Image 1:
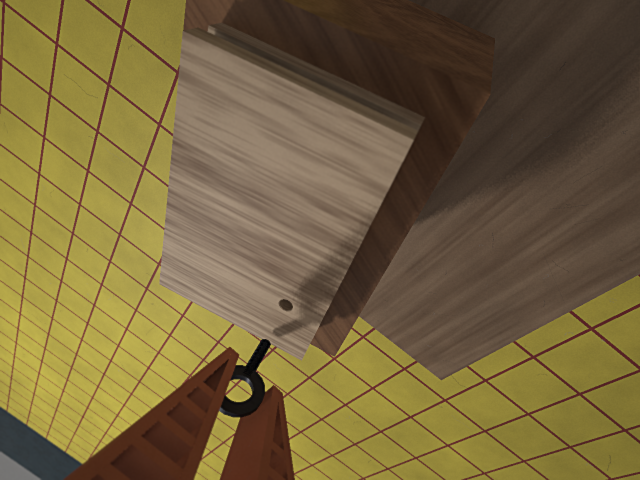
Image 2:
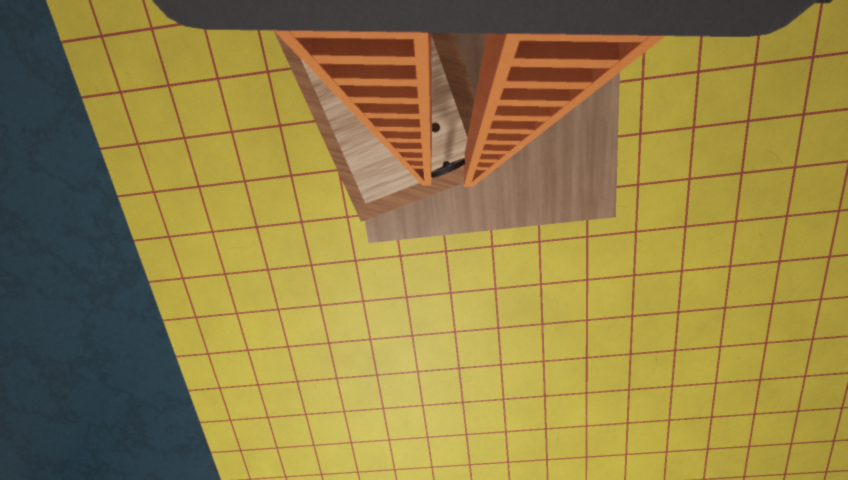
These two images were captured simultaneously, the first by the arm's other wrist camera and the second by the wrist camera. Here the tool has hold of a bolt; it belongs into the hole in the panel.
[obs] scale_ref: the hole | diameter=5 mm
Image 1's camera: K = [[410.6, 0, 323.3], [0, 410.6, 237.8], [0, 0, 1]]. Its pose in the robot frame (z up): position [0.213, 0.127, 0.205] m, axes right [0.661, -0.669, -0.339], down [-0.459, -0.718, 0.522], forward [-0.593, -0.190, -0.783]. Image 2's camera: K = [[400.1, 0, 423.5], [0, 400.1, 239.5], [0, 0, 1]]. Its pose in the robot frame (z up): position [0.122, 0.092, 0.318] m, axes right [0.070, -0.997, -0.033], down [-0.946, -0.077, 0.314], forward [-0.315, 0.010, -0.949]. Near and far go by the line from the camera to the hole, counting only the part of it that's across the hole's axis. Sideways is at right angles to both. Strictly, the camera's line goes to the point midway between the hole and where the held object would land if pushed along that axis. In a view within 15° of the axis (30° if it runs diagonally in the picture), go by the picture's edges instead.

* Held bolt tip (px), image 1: x=266, y=342
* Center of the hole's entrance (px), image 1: x=285, y=305
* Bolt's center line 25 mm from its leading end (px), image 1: x=232, y=399
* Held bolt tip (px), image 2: x=446, y=164
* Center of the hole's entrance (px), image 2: x=435, y=127
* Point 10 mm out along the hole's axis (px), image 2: x=435, y=128
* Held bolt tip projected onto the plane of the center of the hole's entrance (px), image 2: x=446, y=163
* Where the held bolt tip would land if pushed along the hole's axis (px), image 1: x=270, y=335
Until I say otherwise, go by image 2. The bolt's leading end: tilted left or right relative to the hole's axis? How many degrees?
0°
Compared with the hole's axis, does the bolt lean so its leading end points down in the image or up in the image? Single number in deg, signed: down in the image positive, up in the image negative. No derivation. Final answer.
+3
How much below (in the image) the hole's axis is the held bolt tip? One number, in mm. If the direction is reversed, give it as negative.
+18
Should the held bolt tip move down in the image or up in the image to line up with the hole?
Up
